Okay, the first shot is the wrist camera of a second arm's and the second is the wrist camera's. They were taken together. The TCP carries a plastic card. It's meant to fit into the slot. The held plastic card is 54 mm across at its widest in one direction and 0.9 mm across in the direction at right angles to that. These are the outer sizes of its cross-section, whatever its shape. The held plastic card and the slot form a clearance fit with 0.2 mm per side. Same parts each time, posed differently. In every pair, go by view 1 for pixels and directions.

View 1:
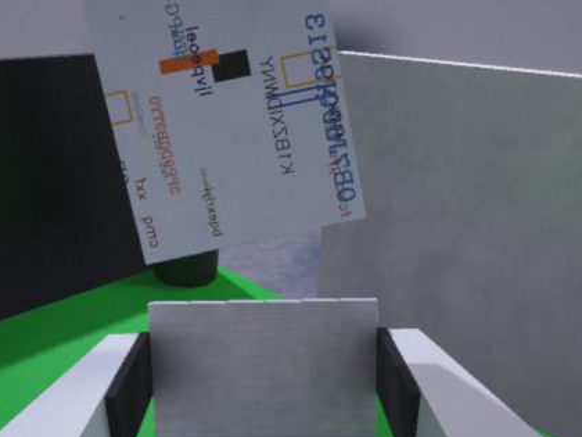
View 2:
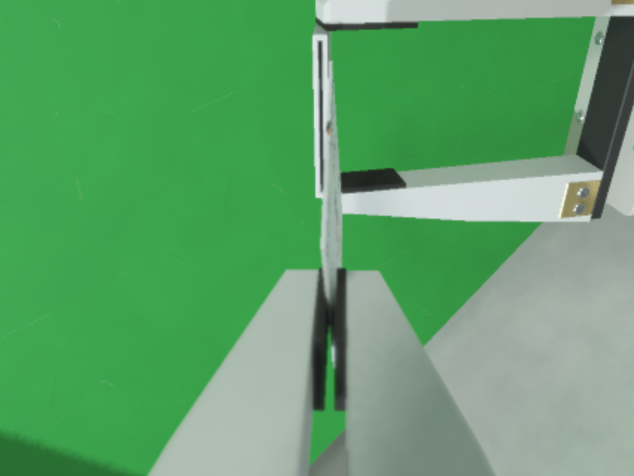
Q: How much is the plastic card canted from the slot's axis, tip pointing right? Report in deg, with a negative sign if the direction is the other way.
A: 11
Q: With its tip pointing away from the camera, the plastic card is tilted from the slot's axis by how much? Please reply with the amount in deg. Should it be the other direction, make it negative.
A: 0
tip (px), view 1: [256, 240]
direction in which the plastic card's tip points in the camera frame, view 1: [0.21, 0.96, 0.16]

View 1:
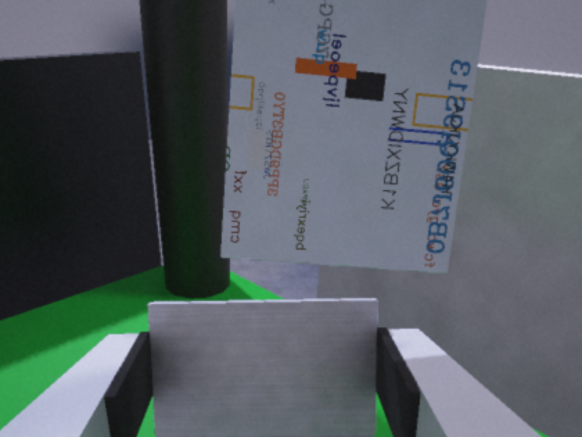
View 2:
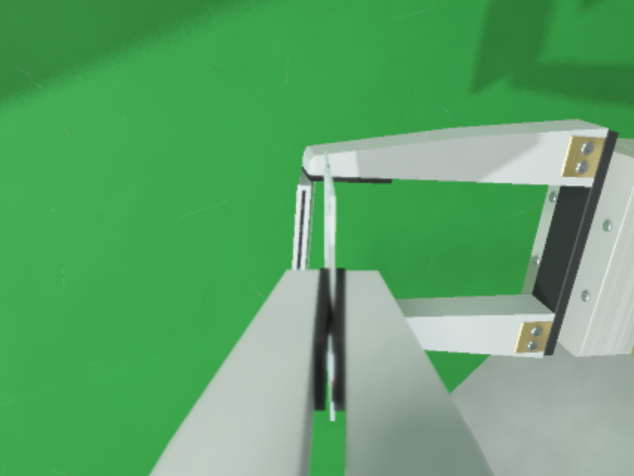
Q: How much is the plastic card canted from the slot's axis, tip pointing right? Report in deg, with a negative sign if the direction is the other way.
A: -6
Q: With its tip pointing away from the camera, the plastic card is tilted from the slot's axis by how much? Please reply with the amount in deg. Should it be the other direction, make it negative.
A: 2
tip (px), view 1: [335, 265]
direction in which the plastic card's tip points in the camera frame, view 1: [-0.08, 0.98, 0.20]

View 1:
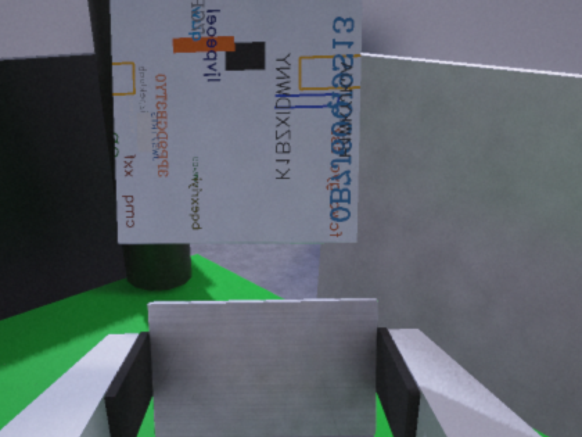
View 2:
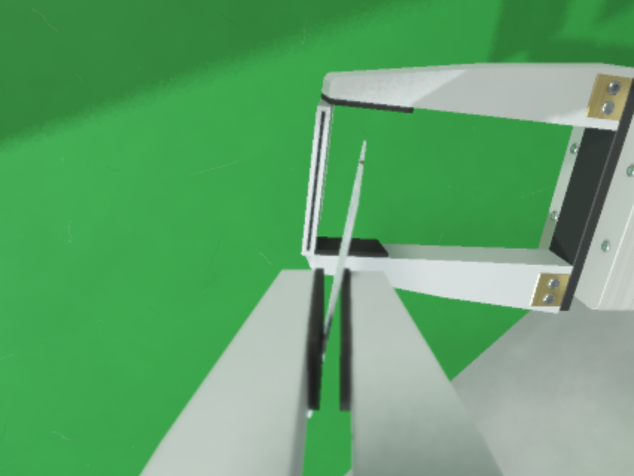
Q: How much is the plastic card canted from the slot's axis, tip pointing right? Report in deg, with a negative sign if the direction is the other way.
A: -1
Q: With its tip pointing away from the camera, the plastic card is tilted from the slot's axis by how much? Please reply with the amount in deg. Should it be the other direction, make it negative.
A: -2
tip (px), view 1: [235, 243]
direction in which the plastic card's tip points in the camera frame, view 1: [0.00, 0.99, 0.13]

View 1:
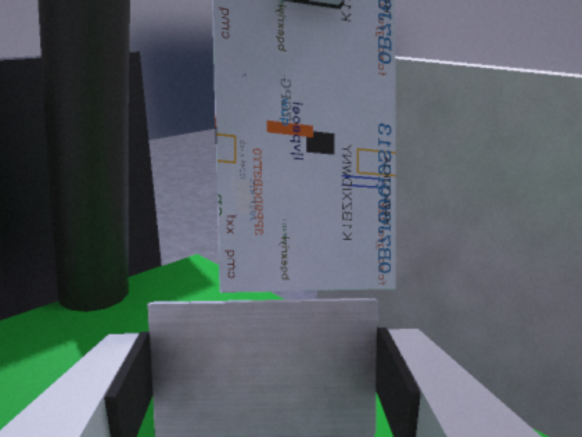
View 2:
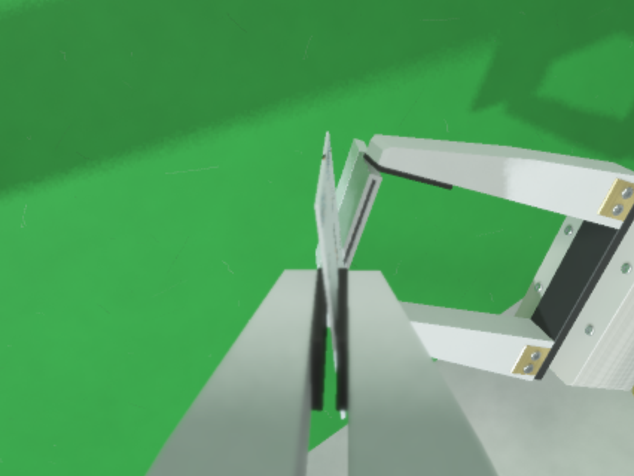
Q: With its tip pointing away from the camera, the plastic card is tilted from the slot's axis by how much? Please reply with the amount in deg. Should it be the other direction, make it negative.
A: -5
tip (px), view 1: [313, 290]
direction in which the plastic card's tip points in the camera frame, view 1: [0.02, 1.00, 0.08]

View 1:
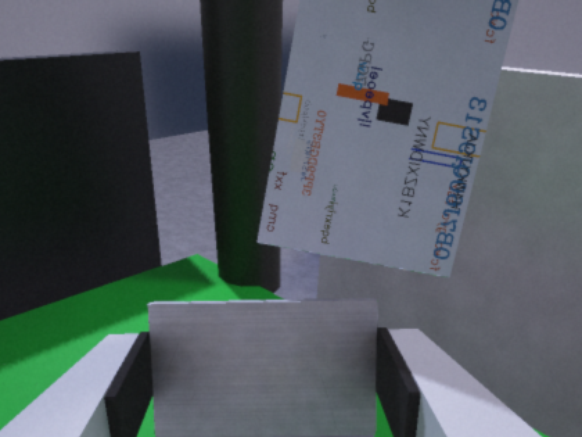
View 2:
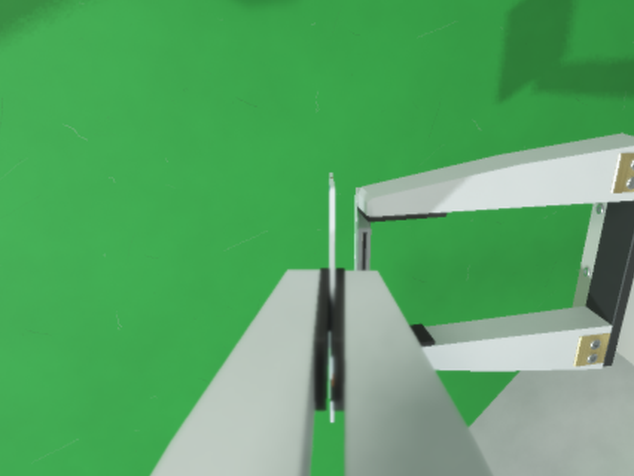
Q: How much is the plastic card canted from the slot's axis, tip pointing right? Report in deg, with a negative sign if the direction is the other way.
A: -11
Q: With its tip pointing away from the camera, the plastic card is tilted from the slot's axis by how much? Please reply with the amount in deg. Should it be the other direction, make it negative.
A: 1
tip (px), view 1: [353, 260]
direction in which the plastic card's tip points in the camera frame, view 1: [-0.18, 0.97, 0.19]
